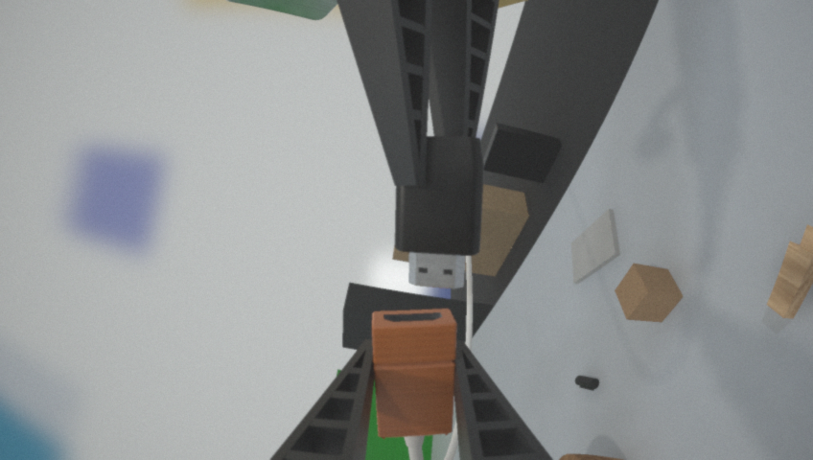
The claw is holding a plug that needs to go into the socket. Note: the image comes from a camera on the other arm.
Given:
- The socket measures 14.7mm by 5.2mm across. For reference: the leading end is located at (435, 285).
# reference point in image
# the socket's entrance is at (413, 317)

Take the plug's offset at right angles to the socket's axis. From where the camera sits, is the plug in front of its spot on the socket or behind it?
behind

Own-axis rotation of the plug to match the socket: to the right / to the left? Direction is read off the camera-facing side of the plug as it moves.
right

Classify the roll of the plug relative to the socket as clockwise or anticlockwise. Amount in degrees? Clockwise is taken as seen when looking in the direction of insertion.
clockwise, 15°

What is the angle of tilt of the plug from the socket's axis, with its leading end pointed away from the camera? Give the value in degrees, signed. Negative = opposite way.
1

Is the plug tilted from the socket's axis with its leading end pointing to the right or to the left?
left

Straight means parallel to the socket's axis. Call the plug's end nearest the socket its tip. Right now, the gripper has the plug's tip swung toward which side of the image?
Left
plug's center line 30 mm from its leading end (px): (440, 165)
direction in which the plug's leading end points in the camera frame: [-0.03, 0.99, 0.14]
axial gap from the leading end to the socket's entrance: 7.7 mm
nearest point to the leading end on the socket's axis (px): (412, 288)
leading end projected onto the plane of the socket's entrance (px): (435, 313)
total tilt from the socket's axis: 2°
